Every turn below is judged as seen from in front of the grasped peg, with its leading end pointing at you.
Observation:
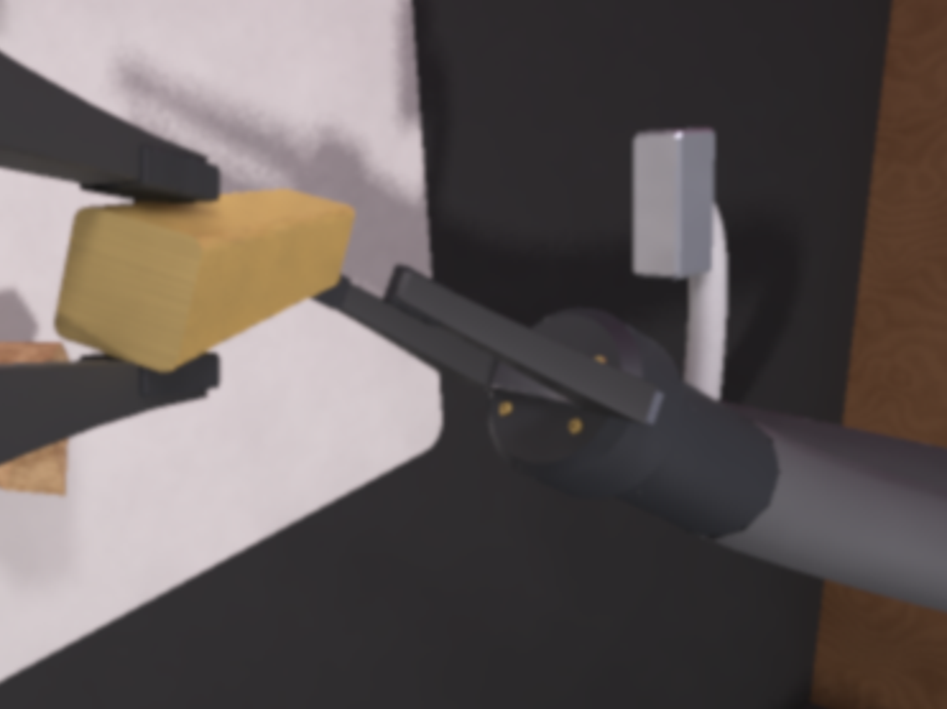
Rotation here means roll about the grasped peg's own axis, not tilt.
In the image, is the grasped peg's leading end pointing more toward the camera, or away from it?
away

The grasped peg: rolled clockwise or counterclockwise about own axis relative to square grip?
counterclockwise
